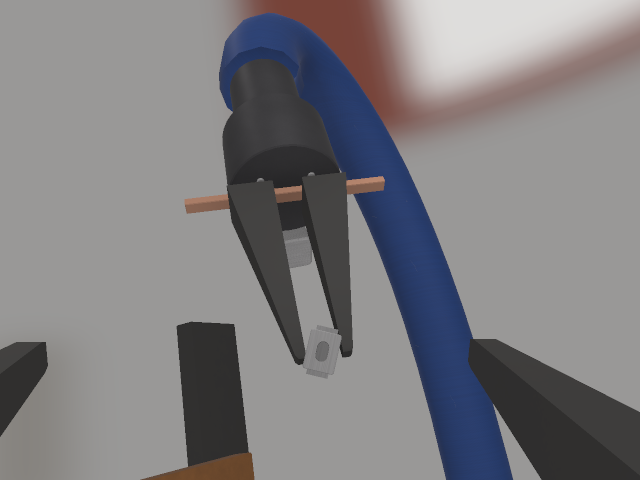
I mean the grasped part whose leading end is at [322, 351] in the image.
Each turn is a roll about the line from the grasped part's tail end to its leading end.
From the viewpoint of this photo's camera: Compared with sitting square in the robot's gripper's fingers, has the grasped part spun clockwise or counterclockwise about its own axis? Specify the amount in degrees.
22° clockwise

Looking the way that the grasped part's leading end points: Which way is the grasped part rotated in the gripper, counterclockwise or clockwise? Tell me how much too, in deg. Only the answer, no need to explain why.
22° counterclockwise

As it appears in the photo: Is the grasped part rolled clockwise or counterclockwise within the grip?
Clockwise

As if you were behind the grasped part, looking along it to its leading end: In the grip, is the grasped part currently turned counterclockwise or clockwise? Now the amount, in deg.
22° counterclockwise
